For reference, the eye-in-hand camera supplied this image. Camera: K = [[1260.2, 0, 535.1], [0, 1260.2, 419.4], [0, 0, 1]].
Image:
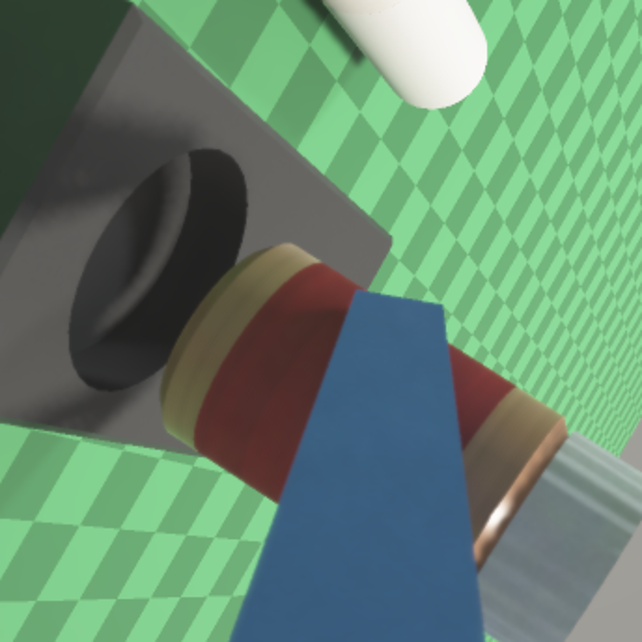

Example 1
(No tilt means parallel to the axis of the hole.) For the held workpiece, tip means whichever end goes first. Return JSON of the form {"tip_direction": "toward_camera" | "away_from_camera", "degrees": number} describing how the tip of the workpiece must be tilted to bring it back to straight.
{"tip_direction": "away_from_camera", "degrees": 6.7}

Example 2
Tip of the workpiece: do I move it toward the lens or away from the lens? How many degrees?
Away from the lens, 6.7°

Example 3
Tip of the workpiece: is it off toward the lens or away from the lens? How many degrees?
Toward the lens, 6.7°

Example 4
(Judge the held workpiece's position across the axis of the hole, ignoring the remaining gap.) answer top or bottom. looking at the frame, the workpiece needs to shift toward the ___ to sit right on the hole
top

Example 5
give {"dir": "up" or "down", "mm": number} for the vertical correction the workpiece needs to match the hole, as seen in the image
{"dir": "up", "mm": 3}

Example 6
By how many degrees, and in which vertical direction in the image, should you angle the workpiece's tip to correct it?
3.3° down

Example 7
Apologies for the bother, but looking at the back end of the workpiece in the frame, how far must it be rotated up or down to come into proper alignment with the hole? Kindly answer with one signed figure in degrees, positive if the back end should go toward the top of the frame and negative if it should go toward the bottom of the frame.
+3.3°

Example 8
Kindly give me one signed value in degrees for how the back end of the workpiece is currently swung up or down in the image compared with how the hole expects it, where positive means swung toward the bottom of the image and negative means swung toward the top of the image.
+3.3°
